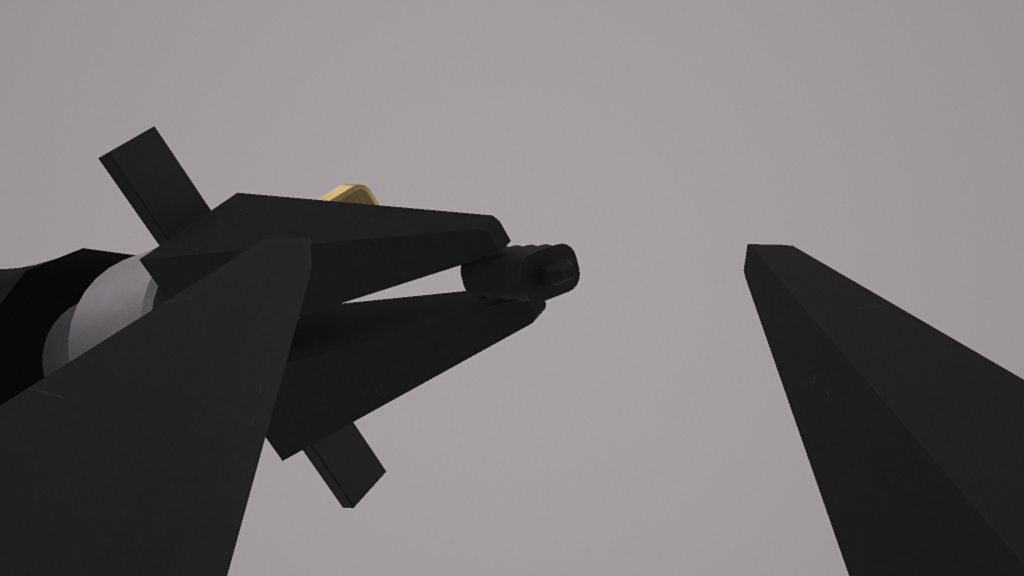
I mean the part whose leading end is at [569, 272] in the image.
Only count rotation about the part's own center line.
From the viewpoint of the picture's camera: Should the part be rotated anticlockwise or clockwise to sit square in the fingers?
anticlockwise

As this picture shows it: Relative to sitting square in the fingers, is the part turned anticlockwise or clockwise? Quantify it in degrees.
17 deg clockwise

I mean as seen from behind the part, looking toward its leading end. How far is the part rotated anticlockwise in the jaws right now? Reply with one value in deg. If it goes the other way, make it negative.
+17
